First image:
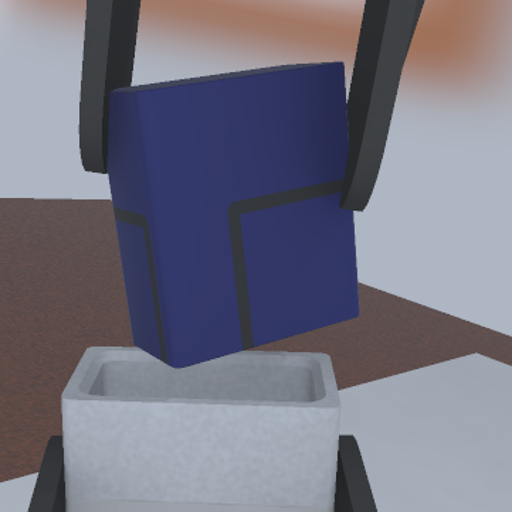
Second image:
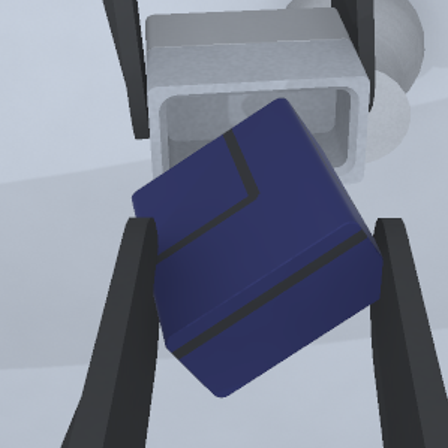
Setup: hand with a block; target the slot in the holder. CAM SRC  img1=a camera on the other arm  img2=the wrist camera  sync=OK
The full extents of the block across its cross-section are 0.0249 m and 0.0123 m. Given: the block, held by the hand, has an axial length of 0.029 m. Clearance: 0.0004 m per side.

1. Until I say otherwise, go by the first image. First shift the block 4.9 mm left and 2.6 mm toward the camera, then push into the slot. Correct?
No. Tilt the block's tail end 7° right, pivoting on its leading end. Roll it 31° clockwise, as seen from its tail end. Then make that move, and slide it straight in.
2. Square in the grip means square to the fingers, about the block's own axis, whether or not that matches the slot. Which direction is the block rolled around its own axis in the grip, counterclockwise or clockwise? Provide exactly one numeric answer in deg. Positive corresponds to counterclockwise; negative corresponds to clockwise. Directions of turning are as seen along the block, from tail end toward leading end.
31
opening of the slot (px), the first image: [204, 374]
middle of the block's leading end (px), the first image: [247, 329]
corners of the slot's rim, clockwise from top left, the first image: [104, 352], [311, 358], [318, 399], [85, 391]
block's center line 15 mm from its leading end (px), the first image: [233, 203]
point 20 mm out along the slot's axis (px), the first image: [206, 204]
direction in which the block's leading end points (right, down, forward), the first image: [0.11, 0.94, 0.32]
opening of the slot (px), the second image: [260, 137]
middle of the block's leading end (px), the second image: [228, 175]
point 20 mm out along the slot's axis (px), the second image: [279, 222]
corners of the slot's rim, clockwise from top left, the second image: [165, 102], [352, 91], [348, 170], [170, 182]
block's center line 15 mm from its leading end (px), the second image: [255, 239]
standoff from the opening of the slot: 4.8 mm
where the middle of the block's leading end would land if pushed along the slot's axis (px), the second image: [226, 156]
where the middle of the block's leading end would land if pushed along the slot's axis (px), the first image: [246, 367]
